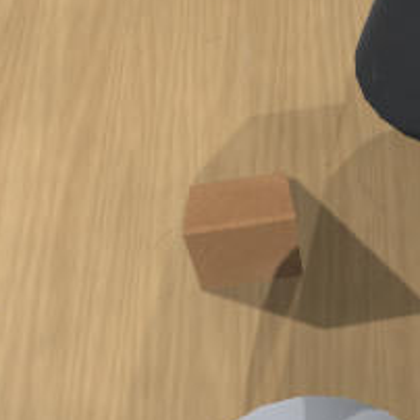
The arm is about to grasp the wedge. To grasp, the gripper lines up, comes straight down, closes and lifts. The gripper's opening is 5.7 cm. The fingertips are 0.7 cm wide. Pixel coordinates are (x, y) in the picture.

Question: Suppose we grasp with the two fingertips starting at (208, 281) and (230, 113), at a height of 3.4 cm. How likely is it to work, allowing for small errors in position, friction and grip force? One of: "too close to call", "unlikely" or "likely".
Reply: unlikely
